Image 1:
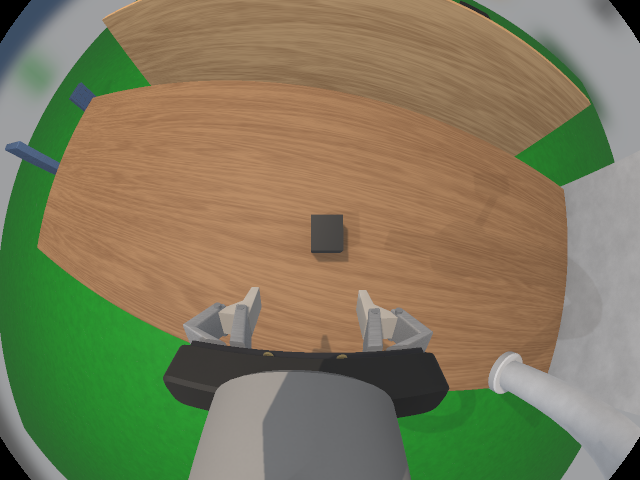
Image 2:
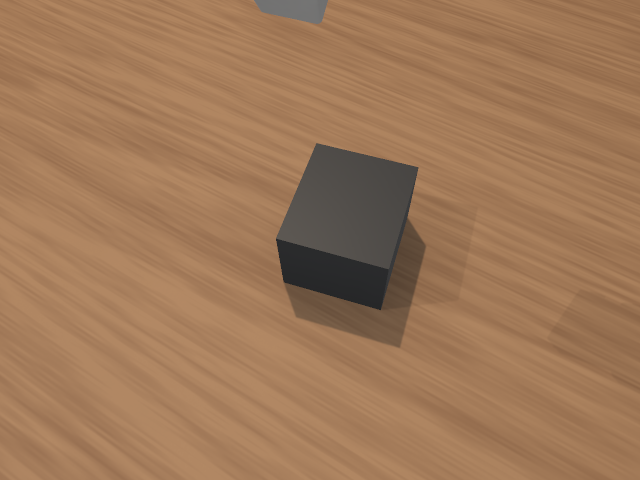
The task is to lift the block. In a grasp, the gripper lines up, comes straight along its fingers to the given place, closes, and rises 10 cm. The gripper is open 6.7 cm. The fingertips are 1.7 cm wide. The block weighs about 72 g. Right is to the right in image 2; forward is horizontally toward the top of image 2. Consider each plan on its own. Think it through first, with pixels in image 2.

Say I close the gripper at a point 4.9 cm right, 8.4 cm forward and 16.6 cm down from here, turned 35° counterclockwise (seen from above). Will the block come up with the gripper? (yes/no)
Open fingertips: [288, 204] and [433, 168]
Their height above the table: 2.0 cm
Way in: a finger hits the block at [296, 219].
Answer: no

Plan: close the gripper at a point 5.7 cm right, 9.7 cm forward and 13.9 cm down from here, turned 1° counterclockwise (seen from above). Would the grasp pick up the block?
Open fingertips: [305, 101] and [464, 139]
Their height above the table: 4.7 cm
Way in: clear.
Between the pads: nothing. They close 1.1 cm to the side of it.
Answer: No

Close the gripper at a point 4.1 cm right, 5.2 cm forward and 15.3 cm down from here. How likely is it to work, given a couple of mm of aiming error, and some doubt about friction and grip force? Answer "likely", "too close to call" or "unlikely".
Open fingertips: [265, 207] and [430, 255]
Their height above the table: 3.3 cm
Way in: clear.
The fingers overlap it by 0.9 cm from their tips.
Width at the pads: 4.3 cm
Once gripped, the pads press on it head-on.
Weight: about 72 g
Center of mass: [348, 226]
The pads can hold that.
Answer: likely

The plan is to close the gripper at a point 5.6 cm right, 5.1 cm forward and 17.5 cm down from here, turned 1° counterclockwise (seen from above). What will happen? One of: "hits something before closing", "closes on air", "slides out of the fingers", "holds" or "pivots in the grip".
Open fingertips: [305, 238] and [459, 282]
Their height above the table: 1.1 cm
Way in: a finger hits the block at [275, 238].
Answer: hits something before closing
